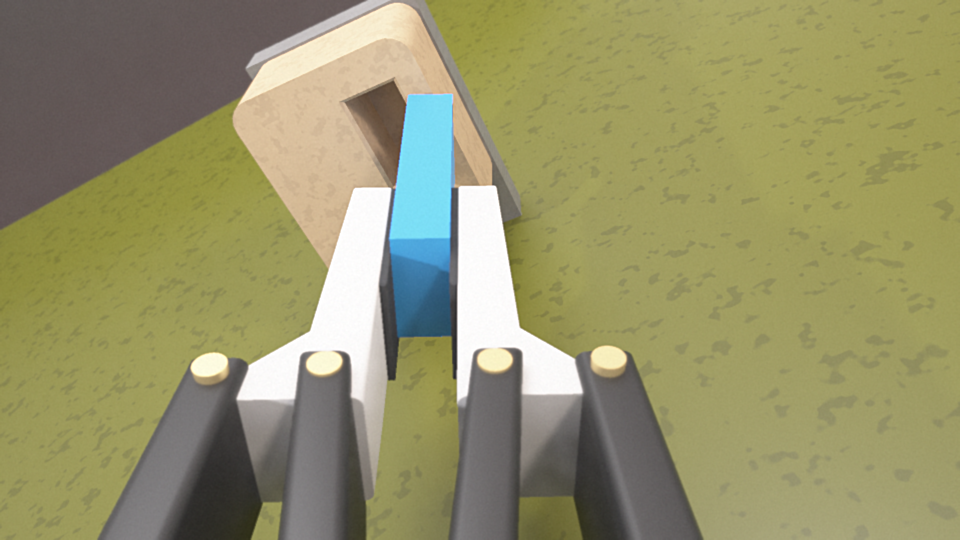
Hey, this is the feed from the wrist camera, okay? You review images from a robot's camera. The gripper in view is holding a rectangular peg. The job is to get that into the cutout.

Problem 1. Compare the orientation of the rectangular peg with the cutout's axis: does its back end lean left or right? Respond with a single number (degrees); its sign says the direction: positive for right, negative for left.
+2

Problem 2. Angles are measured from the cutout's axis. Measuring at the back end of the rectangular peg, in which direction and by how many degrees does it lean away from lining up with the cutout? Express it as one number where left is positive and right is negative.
-2°

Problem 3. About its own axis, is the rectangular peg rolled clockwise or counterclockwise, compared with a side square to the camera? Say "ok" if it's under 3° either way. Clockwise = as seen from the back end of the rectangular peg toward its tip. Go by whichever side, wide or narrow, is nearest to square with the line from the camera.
Counterclockwise

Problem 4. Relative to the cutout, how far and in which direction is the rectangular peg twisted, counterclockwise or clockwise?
It's twisted 24° clockwise.

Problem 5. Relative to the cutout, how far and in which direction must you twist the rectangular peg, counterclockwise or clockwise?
Twist it 24° counterclockwise.

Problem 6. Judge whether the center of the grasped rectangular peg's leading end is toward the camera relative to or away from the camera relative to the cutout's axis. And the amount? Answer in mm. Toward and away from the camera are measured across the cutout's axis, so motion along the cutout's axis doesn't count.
Toward, 3 mm

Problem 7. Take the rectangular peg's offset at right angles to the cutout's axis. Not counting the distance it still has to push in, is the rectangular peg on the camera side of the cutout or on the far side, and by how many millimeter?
On the camera side, 3 mm.

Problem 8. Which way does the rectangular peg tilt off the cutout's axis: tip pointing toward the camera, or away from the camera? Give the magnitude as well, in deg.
Toward, 1°

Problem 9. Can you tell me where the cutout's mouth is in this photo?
(393, 137)

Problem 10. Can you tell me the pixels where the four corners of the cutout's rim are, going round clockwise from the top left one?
(343, 103), (393, 81), (440, 168), (393, 188)

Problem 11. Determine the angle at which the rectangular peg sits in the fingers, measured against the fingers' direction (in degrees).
0°

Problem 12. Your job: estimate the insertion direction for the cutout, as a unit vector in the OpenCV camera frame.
[0.00, -0.56, 0.83]

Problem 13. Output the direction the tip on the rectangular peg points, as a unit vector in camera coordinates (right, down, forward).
[-0.02, -0.57, 0.82]

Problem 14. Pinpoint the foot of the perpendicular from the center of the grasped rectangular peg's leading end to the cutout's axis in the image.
(391, 143)

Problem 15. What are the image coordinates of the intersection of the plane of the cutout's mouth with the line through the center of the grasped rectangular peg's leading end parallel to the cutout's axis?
(433, 130)
